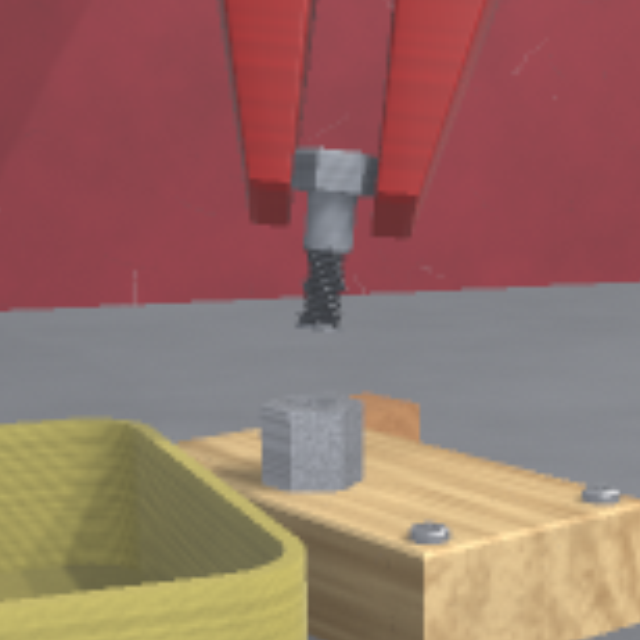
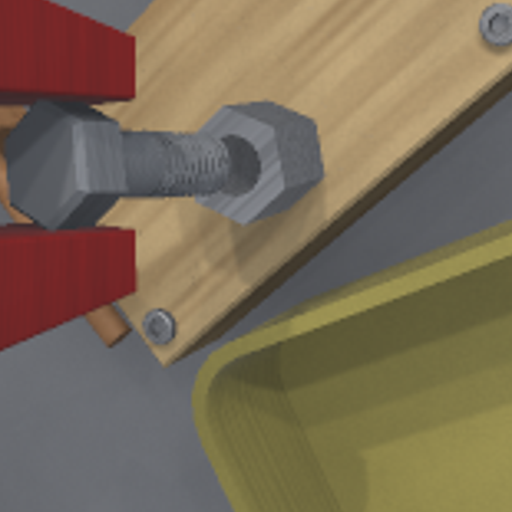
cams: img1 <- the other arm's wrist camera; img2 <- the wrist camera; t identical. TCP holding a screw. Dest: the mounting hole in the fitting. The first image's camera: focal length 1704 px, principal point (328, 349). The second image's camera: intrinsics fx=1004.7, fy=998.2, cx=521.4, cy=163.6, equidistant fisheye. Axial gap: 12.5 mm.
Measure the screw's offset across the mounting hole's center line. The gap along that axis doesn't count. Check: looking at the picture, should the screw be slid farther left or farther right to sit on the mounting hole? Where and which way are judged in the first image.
Farther left
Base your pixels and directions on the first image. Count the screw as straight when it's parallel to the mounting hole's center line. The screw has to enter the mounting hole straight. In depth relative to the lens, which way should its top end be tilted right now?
Toward the lens
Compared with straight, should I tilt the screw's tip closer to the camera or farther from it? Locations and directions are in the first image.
Farther from the camera.
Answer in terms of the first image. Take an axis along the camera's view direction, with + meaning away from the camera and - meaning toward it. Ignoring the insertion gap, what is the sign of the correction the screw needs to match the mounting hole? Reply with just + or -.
+
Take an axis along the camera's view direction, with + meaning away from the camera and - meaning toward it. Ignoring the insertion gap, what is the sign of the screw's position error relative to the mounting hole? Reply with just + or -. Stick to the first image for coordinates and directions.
-
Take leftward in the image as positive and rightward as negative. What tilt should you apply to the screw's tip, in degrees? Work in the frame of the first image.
-7°
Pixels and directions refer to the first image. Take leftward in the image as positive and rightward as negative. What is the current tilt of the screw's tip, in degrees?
7°
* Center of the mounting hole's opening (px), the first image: (311, 402)
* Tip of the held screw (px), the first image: (319, 329)
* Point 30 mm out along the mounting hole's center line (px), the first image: (307, 217)
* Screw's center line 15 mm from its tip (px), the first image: (328, 235)
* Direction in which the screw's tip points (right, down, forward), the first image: [-0.10, 0.99, 0.04]
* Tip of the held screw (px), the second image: (206, 164)
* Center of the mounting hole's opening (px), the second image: (233, 165)
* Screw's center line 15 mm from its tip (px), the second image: (124, 164)
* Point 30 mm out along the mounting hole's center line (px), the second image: (103, 197)
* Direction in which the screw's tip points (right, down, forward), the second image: [0.35, 0.00, 0.94]
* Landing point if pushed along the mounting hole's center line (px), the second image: (253, 153)
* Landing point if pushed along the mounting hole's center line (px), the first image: (320, 406)
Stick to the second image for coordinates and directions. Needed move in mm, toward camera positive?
-3.5 mm
